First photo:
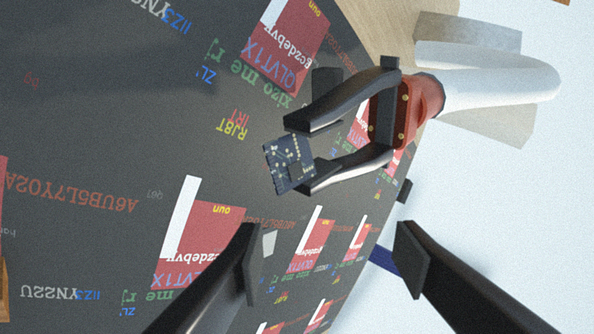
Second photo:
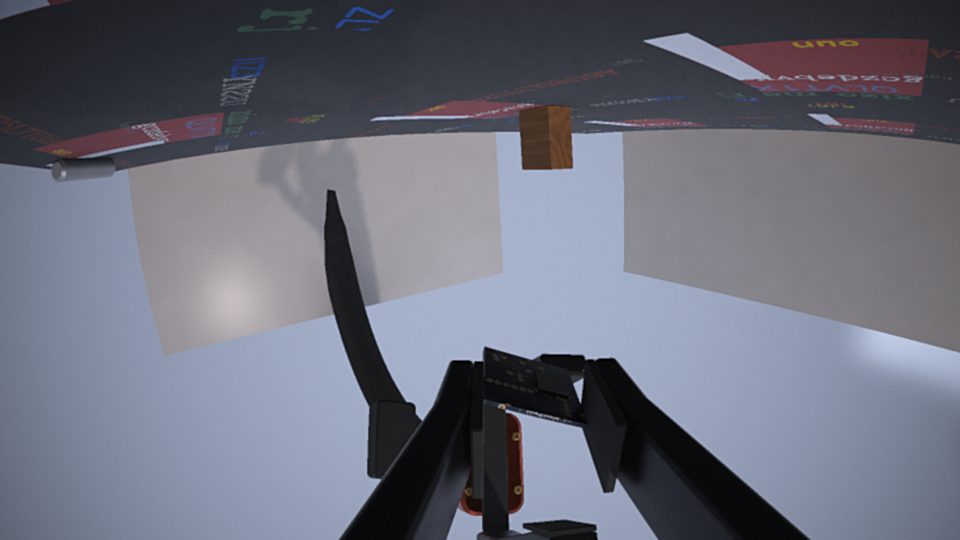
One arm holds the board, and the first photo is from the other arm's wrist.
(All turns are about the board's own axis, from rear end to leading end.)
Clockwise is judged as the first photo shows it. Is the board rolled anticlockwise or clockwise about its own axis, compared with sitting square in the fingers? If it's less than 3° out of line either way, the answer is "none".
Anticlockwise
